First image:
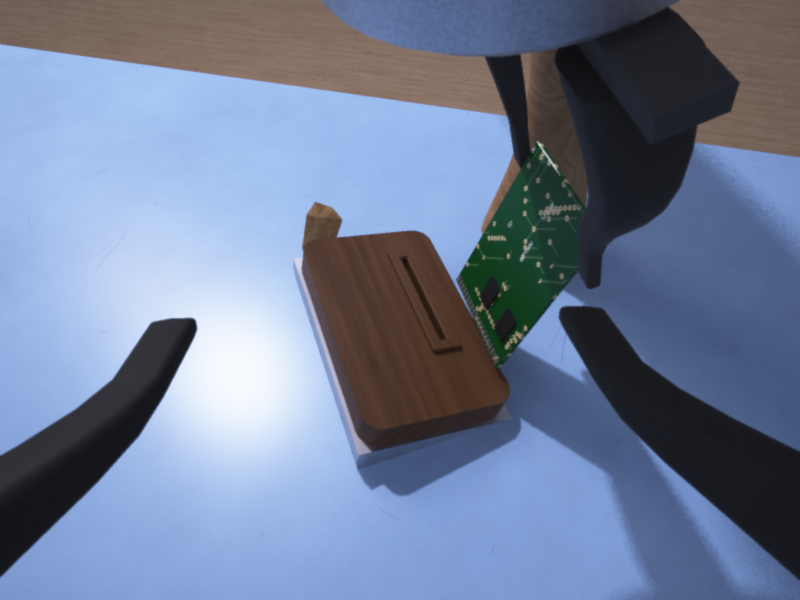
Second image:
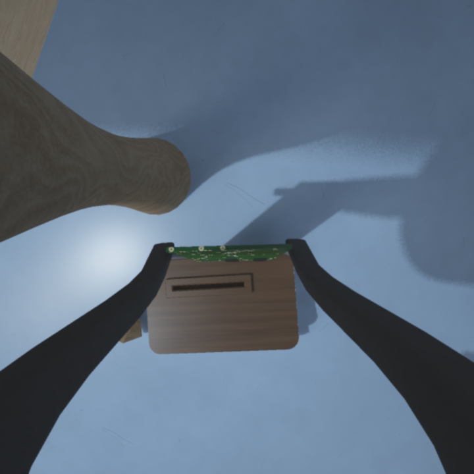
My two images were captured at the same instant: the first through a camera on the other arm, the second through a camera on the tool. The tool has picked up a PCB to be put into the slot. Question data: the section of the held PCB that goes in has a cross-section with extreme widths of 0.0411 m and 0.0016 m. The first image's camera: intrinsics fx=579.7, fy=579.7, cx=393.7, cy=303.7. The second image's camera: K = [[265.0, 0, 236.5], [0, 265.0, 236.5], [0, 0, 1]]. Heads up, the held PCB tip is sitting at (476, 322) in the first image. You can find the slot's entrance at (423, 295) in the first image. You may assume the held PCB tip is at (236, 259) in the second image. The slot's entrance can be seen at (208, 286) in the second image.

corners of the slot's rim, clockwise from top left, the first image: (401, 257), (407, 257), (447, 337), (441, 338)
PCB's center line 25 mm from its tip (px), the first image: (506, 277)
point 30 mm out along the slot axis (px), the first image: (442, 237)
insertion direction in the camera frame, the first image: [-0.19, 0.66, 0.73]
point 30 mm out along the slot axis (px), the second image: (195, 296)
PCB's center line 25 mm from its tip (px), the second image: (234, 256)
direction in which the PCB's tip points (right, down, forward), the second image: [0.03, 0.14, 0.99]
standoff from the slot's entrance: 1.7 mm
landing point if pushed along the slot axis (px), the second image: (236, 259)
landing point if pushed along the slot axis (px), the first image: (475, 325)
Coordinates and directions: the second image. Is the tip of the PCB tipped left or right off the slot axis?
left
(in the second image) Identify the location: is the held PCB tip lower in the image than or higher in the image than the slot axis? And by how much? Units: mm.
15.6 mm higher
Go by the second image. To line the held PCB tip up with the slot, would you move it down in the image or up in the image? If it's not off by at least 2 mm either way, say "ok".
down
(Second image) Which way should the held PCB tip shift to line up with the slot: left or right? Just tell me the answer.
left
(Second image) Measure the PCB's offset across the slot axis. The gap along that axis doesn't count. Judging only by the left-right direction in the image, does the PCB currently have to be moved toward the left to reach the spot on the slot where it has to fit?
Yes
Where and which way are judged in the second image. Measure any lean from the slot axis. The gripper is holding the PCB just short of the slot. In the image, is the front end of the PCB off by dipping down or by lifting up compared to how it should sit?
down
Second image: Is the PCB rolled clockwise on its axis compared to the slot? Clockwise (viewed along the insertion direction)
yes
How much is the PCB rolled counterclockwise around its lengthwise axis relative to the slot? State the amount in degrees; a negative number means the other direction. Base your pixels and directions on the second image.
-2
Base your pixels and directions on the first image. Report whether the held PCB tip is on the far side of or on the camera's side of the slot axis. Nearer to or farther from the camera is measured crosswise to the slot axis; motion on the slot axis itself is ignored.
camera's side
